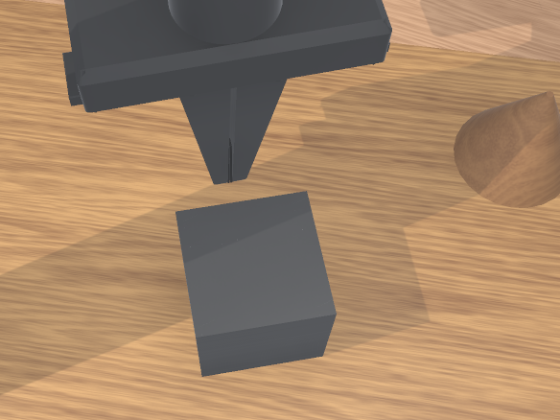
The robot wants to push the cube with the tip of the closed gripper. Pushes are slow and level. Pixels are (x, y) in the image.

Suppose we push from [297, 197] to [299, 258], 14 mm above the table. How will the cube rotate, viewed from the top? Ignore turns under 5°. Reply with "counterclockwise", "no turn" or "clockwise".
clockwise
